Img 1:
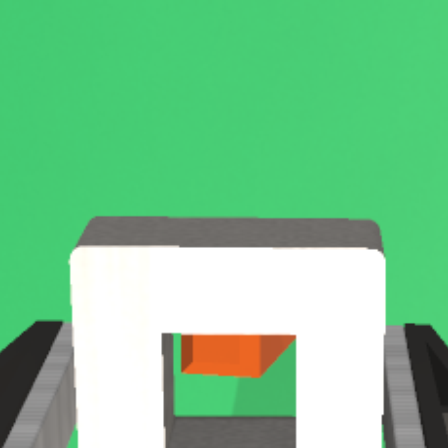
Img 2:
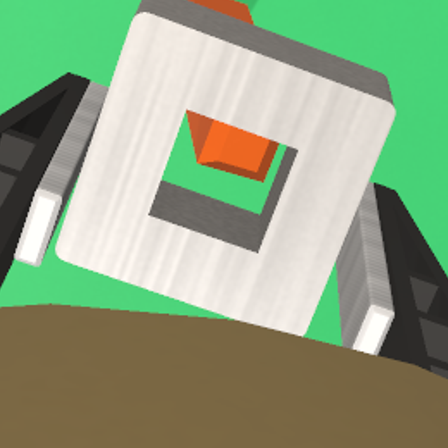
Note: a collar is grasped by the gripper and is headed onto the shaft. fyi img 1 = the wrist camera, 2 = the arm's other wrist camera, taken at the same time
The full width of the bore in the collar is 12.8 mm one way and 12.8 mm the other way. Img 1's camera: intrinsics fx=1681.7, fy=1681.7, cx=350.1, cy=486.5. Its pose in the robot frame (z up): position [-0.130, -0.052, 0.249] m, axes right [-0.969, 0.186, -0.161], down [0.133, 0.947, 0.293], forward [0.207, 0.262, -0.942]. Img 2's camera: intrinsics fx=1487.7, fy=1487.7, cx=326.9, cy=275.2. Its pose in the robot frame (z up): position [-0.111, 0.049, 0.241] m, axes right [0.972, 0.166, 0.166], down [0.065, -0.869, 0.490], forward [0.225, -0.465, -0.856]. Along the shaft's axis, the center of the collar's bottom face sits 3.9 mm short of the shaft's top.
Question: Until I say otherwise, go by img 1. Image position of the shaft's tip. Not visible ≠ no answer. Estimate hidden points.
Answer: (216, 339)
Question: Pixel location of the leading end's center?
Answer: (235, 357)
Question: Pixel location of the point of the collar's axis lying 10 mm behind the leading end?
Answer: (230, 388)
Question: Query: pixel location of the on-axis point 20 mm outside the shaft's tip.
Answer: (166, 383)
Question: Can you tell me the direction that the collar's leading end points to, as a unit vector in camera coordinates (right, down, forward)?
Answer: [-0.02, -0.37, 0.93]
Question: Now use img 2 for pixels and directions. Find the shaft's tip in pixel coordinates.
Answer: (244, 148)
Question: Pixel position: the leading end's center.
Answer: (227, 148)
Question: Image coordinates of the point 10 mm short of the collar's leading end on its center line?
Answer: (223, 174)
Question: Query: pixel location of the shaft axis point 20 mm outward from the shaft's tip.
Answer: (266, 224)
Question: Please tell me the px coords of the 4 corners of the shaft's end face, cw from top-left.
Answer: (231, 123), (271, 135), (256, 172), (217, 160)
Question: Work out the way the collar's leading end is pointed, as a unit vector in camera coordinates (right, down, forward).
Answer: [-0.02, -0.37, 0.93]
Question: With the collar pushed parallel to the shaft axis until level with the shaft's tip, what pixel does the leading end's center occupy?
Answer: (224, 134)
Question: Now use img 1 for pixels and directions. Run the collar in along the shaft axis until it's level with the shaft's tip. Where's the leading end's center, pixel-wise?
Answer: (243, 349)
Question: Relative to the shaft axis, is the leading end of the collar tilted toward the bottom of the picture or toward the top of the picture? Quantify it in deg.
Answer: up, 5°
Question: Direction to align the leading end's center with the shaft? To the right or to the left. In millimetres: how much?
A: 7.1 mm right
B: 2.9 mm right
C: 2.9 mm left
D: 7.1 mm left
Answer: C
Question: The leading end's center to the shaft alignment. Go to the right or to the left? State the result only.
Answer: left
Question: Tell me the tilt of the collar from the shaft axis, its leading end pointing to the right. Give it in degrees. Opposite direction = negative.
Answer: -11
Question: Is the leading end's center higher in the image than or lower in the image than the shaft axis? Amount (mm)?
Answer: lower, 1.0 mm
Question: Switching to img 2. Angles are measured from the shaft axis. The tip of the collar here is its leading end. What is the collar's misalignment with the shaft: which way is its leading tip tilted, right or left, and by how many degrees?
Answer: Right, 6 degrees
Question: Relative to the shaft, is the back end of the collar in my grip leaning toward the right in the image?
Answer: No
